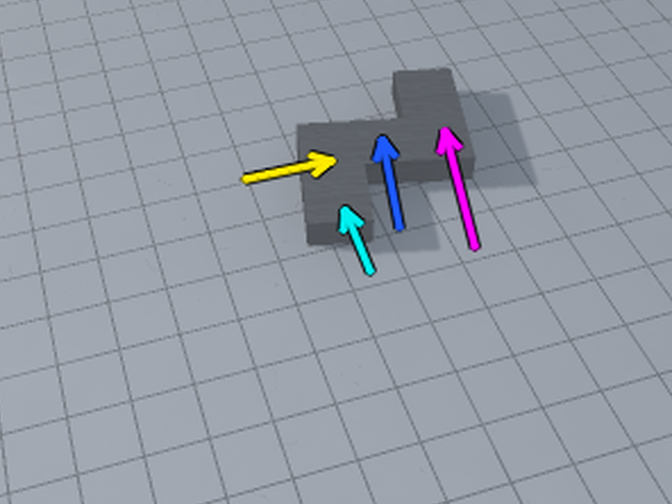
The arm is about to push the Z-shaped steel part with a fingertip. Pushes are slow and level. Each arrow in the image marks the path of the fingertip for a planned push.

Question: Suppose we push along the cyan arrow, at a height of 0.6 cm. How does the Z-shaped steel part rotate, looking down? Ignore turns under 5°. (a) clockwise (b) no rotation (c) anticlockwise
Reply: a
